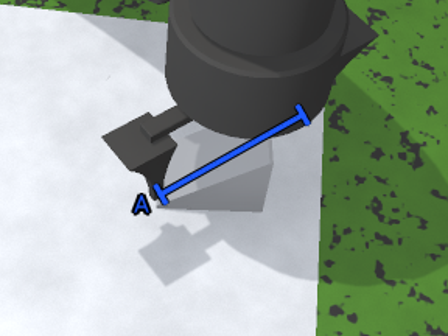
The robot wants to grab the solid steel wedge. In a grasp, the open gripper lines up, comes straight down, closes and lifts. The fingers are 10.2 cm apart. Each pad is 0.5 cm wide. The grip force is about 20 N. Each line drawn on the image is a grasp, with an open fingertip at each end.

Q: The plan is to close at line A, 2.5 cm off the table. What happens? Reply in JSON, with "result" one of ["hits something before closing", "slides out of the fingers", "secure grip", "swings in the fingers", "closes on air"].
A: {"result": "slides out of the fingers"}
